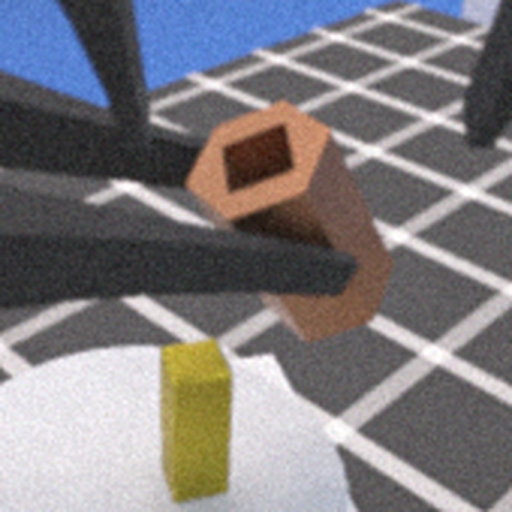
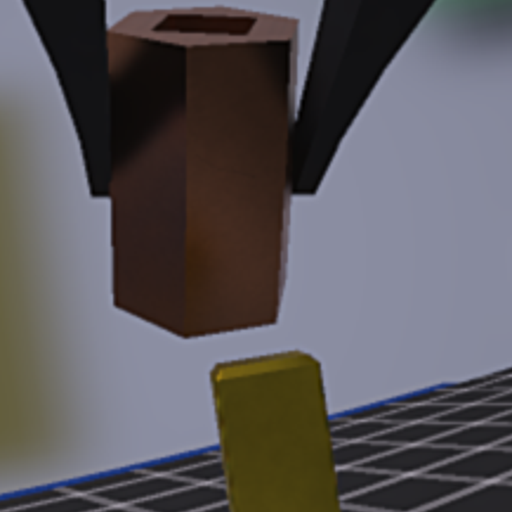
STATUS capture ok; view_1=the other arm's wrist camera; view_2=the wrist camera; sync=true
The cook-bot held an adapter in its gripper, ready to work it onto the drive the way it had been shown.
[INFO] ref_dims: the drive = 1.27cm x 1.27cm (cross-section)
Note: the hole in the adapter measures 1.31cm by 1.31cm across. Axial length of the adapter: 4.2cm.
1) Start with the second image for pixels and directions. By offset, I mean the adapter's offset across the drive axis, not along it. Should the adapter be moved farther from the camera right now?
No
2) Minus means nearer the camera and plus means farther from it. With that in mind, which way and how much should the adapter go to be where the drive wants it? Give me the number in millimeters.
-30.3 mm
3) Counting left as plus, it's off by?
6.6 mm
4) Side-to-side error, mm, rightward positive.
-6.6 mm
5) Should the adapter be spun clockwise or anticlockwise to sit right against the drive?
anticlockwise
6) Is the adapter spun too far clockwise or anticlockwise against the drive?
clockwise
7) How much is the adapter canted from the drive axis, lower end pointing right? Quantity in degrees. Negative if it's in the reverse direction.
-10
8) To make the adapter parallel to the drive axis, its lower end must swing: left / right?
Right
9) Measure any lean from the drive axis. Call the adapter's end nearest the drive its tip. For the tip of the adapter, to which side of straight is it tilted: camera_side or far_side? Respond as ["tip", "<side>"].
["tip", "far_side"]
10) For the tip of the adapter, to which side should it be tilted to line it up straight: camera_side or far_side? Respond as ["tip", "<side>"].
["tip", "camera_side"]
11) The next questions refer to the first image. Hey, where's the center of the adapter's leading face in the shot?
x=330, y=286
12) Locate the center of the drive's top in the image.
x=196, y=357
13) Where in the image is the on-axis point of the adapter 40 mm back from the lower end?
x=260, y=164
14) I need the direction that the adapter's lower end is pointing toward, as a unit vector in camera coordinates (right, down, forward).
[0.40, 0.61, 0.68]
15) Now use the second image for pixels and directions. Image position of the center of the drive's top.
x=261, y=358
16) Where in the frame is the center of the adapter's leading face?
x=202, y=294
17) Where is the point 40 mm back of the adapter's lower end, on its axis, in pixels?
x=206, y=36
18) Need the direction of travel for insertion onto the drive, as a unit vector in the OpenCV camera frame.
[0.15, 0.99, -0.06]
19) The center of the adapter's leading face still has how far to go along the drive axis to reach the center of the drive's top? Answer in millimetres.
9.1 mm
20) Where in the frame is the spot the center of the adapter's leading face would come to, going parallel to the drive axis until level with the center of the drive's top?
x=211, y=352
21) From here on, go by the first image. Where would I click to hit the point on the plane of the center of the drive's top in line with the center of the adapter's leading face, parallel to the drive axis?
x=326, y=320
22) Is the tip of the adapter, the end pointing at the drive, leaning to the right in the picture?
Yes
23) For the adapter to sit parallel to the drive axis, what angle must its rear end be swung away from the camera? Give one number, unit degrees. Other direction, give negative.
19
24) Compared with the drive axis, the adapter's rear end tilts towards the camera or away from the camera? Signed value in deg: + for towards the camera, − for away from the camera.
19
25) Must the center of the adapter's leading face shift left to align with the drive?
Yes
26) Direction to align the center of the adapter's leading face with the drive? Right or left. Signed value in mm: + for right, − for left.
-26.8
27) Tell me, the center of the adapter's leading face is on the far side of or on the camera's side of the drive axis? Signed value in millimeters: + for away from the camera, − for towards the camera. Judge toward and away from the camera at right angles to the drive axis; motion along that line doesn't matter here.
15.5
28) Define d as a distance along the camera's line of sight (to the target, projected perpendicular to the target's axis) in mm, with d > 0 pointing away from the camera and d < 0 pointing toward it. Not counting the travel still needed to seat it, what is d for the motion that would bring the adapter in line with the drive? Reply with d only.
-15.5
